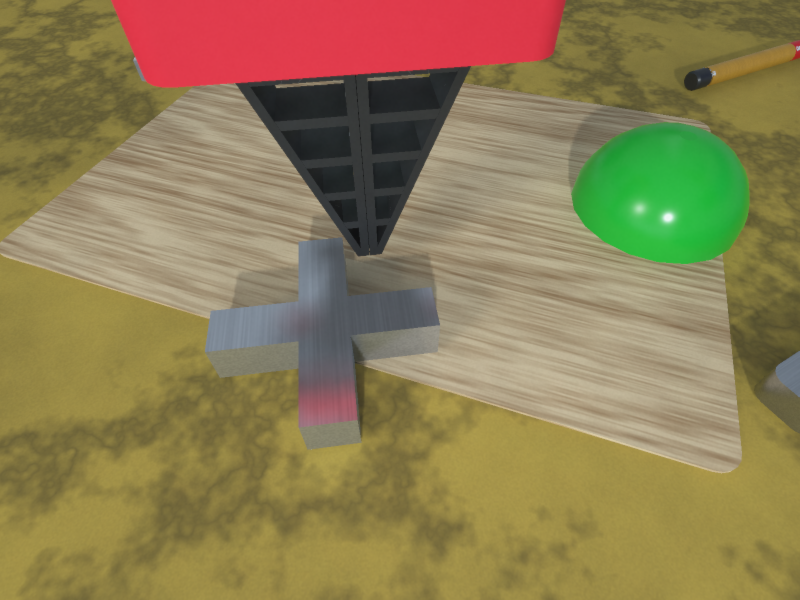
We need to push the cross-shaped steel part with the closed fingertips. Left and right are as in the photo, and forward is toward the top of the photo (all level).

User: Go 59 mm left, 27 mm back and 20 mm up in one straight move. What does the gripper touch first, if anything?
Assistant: The cross-shaped steel part
